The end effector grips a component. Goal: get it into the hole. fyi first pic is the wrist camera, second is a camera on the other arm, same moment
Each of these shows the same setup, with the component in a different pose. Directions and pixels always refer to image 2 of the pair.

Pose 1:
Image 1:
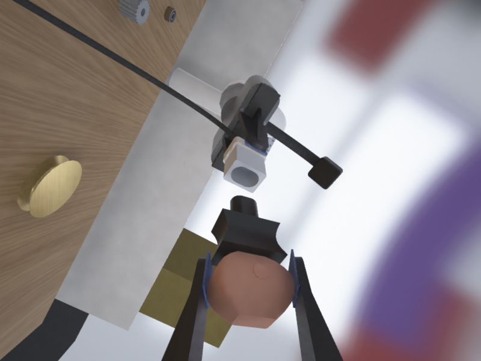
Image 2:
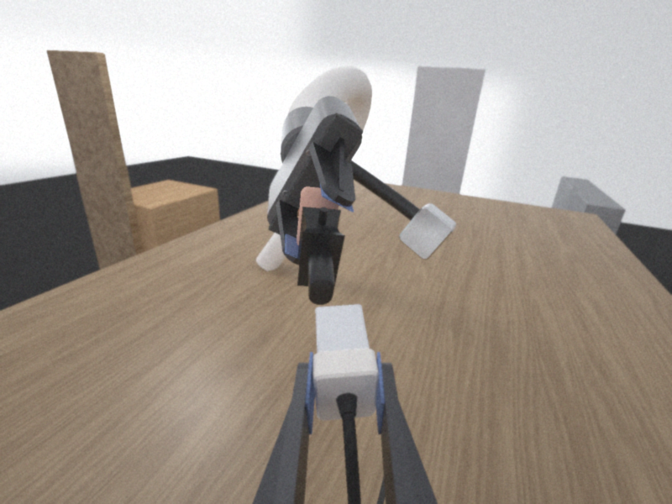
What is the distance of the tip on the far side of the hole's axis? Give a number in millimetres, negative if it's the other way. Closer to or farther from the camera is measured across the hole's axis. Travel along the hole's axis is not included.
-2.8
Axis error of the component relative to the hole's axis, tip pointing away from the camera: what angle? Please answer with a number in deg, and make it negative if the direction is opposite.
+4
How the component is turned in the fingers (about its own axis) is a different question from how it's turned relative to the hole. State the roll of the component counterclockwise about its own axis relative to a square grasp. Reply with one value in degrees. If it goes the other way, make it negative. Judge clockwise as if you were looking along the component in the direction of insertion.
-24

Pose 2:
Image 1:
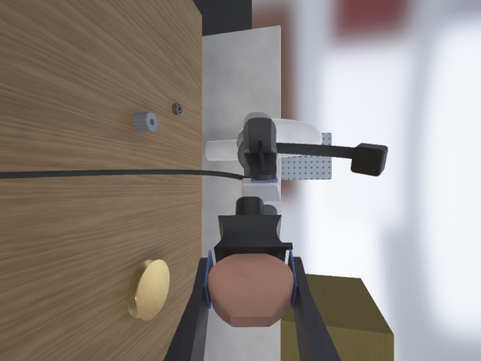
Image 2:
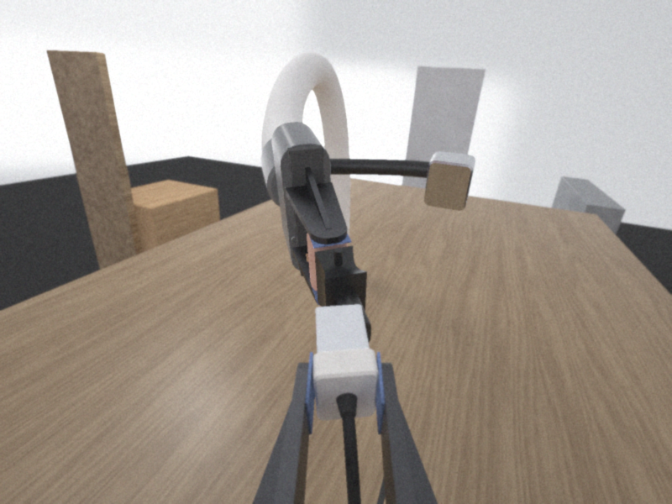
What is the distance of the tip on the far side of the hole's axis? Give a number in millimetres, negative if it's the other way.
+9.1
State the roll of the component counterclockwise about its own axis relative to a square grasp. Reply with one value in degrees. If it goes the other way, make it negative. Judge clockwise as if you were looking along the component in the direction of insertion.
0
